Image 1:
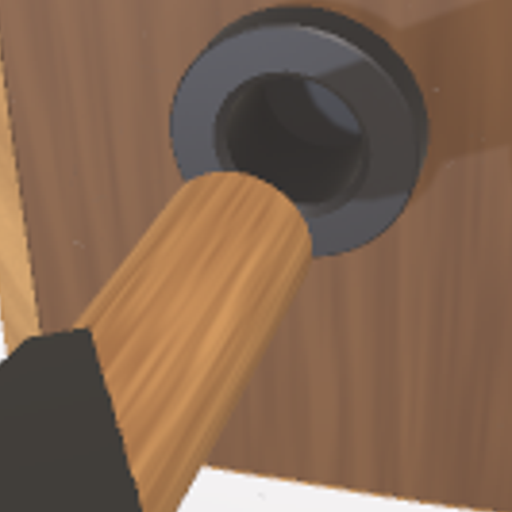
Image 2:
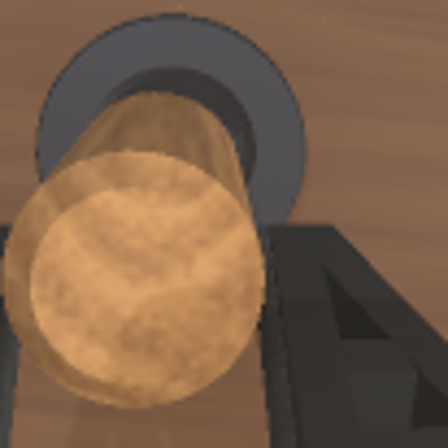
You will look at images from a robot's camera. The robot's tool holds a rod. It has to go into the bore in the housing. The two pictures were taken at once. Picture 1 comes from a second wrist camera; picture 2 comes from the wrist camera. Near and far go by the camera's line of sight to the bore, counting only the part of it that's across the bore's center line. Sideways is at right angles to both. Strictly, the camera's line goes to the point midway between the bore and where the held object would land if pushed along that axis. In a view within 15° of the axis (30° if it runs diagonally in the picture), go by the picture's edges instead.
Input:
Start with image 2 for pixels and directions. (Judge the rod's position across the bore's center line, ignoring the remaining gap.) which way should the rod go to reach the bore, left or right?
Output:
right

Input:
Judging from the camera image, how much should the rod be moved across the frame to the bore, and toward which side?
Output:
1.0 mm toward the right
